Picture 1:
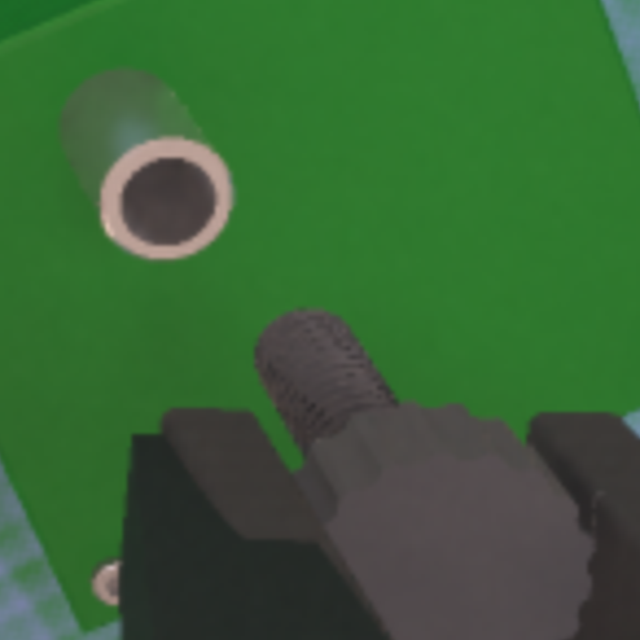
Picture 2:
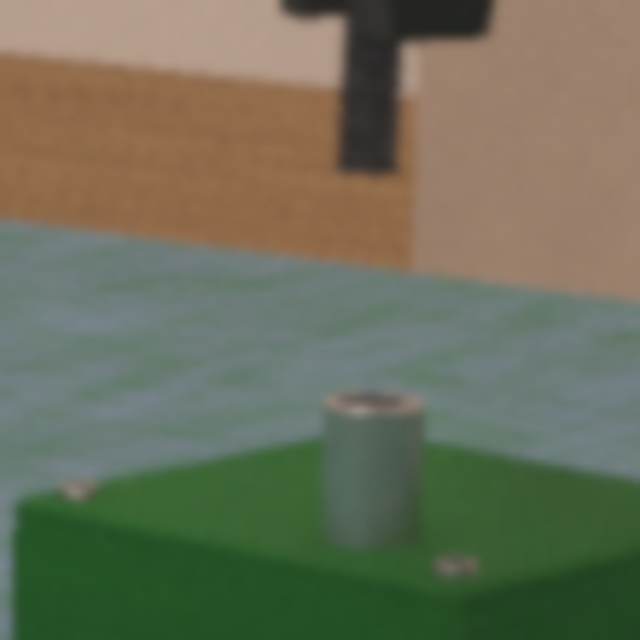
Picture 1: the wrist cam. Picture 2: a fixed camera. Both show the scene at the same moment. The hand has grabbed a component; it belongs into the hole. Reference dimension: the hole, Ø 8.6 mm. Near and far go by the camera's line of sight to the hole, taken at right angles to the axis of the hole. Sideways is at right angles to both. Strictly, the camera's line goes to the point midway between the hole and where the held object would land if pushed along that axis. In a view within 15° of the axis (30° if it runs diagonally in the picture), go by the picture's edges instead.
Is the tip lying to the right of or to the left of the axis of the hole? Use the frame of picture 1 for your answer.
right
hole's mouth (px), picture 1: [168, 202]
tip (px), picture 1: [303, 351]
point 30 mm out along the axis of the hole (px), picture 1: [278, 378]
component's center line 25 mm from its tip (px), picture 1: [427, 554]
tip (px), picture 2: [366, 171]
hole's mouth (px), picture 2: [374, 400]
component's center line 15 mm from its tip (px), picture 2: [372, 44]
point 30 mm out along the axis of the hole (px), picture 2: [380, 146]
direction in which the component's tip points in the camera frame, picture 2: [-0.05, 1.00, 0.07]
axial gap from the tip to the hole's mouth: 26.7 mm
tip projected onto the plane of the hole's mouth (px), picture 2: [361, 396]
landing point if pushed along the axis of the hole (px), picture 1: [201, 198]
